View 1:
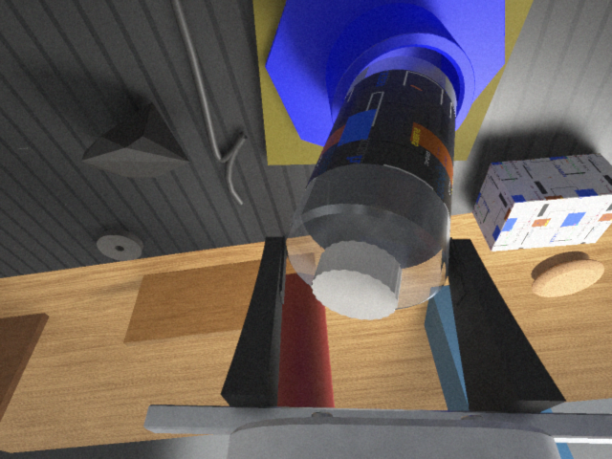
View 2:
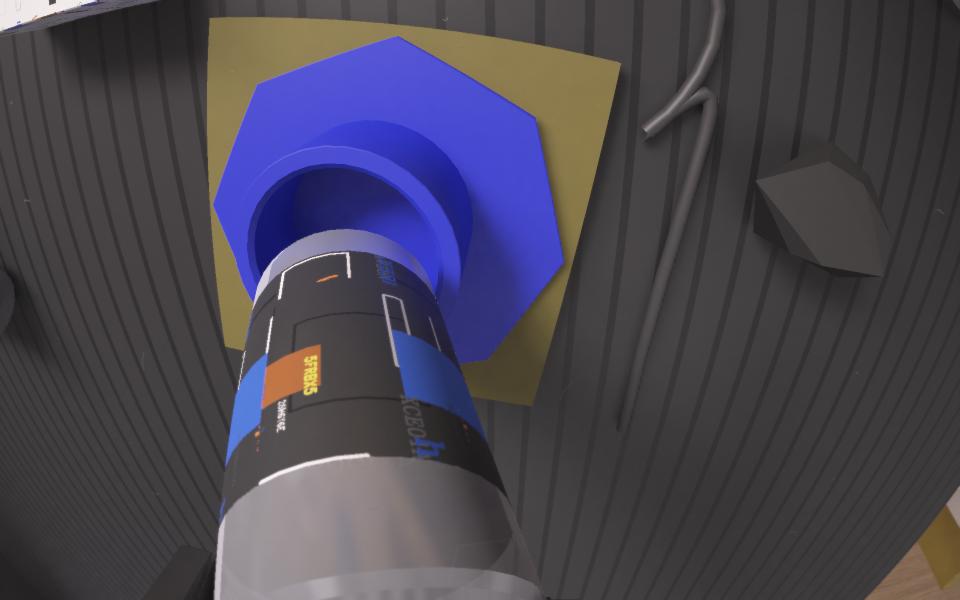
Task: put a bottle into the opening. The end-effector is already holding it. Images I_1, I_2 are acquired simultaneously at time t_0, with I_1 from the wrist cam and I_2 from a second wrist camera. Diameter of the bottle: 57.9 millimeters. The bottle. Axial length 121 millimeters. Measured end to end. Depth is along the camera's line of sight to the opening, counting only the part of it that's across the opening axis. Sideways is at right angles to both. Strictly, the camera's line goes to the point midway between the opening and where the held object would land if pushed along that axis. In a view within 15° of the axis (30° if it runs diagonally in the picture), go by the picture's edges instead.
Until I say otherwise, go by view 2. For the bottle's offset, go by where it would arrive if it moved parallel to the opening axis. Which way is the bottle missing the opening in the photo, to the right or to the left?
It's missing it to the right.

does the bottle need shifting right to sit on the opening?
no

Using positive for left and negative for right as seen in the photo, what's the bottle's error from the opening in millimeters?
-9.1 mm

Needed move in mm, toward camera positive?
4.0 mm

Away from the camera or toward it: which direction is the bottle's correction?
Toward the camera.

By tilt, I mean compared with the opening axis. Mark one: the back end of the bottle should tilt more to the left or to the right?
left
